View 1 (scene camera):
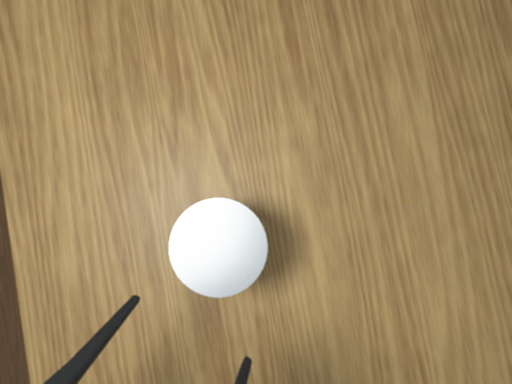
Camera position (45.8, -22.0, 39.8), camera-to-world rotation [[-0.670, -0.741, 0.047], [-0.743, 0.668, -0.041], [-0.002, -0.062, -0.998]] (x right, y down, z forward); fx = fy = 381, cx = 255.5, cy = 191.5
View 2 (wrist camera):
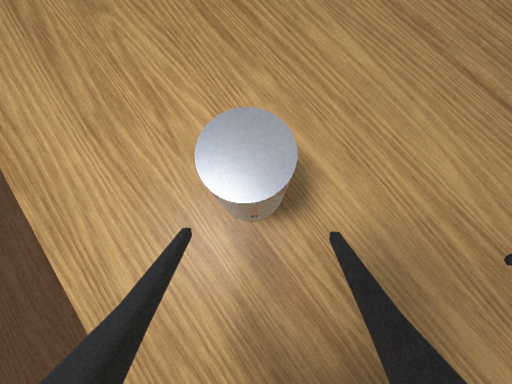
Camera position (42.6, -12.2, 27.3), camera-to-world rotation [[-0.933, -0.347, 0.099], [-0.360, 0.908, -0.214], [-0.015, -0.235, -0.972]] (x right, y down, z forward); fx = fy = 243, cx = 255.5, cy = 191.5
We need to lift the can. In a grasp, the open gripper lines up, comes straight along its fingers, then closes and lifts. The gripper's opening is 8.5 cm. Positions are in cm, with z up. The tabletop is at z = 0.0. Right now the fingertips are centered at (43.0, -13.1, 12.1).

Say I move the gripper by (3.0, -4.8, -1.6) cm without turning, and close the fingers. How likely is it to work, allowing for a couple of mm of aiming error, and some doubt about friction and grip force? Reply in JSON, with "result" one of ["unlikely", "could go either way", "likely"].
{"result": "likely"}

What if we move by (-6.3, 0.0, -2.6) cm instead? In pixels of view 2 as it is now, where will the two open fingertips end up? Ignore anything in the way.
(283, 267) and (406, 271)

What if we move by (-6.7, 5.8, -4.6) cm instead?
(258, 346) and (376, 350)

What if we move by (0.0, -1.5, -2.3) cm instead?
(208, 215) and (326, 218)

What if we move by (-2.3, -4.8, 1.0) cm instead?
(254, 170) and (394, 173)
